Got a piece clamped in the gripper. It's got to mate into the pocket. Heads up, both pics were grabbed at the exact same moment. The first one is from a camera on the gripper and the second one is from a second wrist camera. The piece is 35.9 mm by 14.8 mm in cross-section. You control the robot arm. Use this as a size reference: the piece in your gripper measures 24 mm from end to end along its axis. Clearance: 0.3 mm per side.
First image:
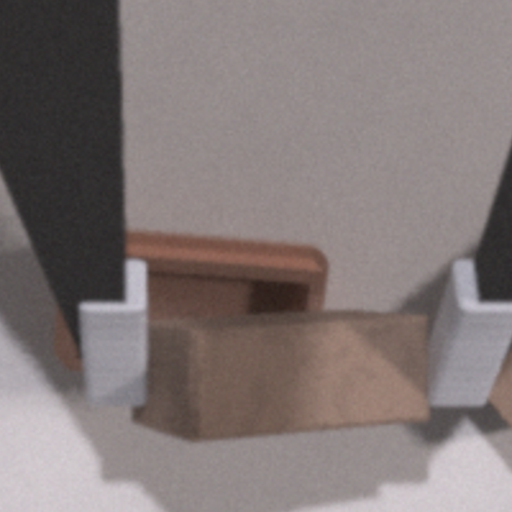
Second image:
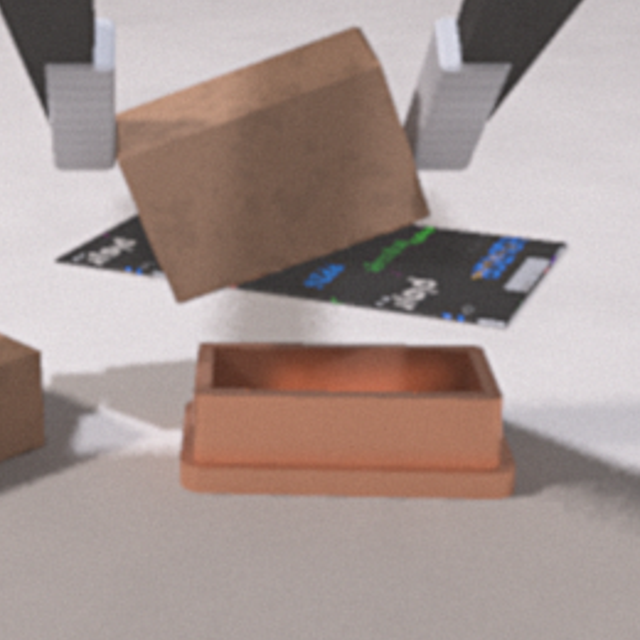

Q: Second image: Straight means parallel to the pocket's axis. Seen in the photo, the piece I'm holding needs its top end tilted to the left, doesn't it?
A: No
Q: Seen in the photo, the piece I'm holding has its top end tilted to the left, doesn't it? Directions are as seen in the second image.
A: Yes
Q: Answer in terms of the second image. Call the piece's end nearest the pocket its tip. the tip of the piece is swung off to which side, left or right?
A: right
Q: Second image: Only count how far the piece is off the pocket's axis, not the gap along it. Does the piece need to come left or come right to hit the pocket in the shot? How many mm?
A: Right, 7 mm
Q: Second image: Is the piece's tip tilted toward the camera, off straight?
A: No.
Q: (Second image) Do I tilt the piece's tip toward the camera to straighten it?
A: Yes.
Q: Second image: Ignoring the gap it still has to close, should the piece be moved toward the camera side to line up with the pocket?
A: Yes
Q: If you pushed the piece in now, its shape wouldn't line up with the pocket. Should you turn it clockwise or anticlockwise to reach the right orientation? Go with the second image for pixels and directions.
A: Turn it clockwise.
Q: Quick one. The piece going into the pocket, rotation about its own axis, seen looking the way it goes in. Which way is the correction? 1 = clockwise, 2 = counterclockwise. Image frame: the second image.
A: 1
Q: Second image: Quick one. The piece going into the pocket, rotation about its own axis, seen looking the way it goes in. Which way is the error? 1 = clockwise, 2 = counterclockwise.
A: 2
